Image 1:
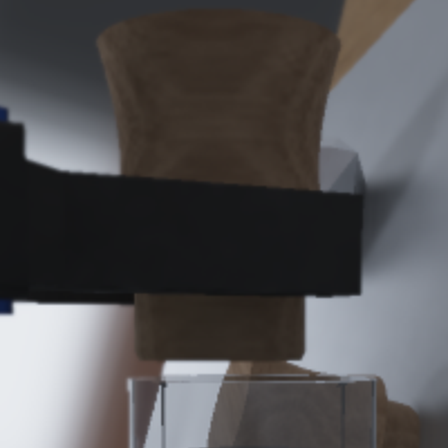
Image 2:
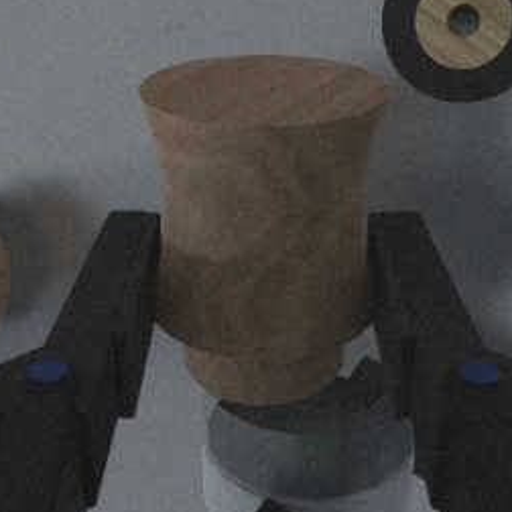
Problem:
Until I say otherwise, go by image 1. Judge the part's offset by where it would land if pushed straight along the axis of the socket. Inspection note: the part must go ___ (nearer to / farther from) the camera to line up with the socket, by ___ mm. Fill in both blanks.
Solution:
Nearer to, 6 mm

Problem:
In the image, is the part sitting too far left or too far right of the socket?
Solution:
Left

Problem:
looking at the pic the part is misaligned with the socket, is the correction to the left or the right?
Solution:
to the right

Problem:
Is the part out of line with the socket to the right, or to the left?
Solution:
left
